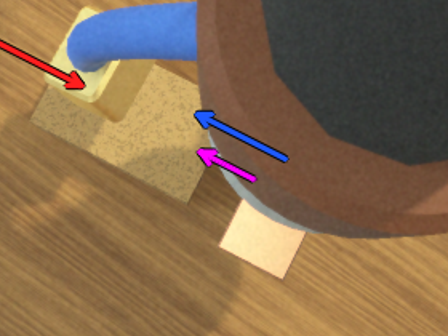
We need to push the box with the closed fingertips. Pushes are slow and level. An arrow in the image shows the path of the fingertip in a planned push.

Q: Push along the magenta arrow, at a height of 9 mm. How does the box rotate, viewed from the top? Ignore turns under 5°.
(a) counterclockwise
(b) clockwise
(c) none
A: c

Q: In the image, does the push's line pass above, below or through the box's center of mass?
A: Through it

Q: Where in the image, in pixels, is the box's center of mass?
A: (135, 117)

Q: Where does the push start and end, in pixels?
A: From (253, 179) to (200, 152)
